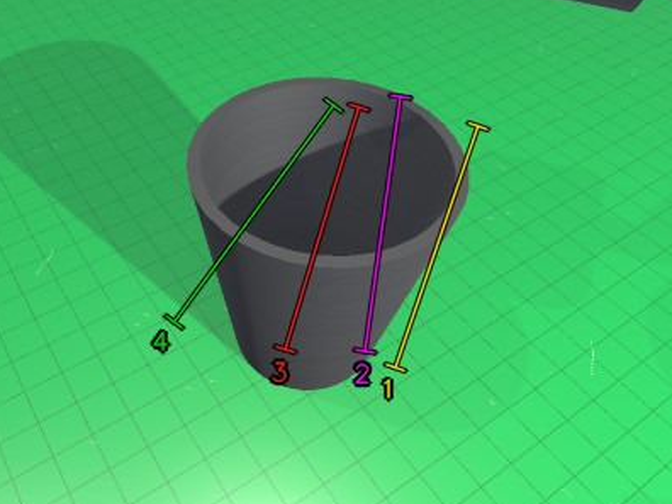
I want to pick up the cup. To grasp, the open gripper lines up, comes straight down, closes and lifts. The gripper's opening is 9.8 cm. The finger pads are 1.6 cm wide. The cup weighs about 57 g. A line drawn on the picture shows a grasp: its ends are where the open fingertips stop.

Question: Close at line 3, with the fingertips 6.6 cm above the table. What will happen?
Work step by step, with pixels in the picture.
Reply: Open fingertips: [285, 349] and [358, 107]
Way in: clear.
The fingers overlap it by 1.7 cm from their tips.
Width at the pads: 7.2 cm
Once gripped, the pads press on it head-on.
Weight: about 57 g
Center of mass: [312, 262], 0.3 cm horizontally from the middle of where it's gripped
The pads can hold that.
Answer: It's held firmly, and lifts cleanly.
